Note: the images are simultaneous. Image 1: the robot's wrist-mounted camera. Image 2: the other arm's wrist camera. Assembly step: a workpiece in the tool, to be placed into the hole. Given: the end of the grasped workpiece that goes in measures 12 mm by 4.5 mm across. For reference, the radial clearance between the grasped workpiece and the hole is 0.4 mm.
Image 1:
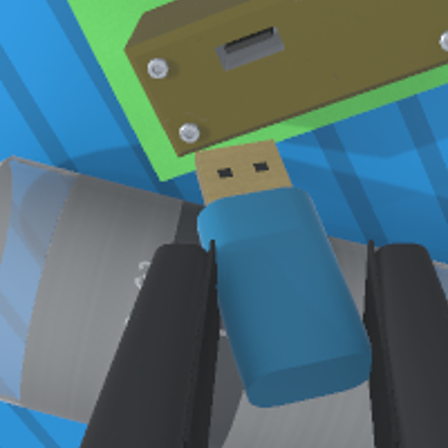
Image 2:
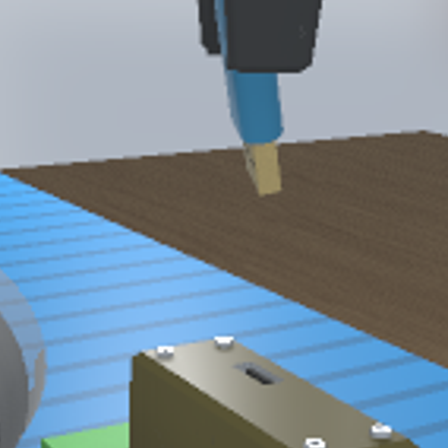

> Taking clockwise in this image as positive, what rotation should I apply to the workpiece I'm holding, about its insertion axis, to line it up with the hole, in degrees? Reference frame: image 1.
-21°

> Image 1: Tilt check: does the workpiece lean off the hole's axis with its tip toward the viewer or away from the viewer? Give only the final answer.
toward

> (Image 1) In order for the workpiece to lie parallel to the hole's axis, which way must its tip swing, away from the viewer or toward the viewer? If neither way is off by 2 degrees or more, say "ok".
away

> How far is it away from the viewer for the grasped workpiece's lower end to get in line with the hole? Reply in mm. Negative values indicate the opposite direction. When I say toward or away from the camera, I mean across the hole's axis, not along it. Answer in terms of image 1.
-1

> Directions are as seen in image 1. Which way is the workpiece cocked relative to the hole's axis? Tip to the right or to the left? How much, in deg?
left, 18 degrees

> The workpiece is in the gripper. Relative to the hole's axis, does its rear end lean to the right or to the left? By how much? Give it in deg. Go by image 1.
right, 18 degrees
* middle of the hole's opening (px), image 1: (249,48)
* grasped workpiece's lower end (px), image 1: (234,155)
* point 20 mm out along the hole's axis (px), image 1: (243,90)
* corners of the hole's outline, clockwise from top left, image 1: (214,48), (275,25), (285,49), (224,71)
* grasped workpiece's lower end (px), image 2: (264,179)
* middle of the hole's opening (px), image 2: (257,373)
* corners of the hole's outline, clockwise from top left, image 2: (230,365), (251,361), (285,381), (264,385)
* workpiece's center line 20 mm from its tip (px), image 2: (252,88)
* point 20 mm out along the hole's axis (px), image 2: (263,281)
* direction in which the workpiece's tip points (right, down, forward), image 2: [0.17, 0.78, 0.60]
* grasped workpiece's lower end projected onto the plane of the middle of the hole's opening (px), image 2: (252,372)
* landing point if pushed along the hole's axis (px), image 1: (248,53)
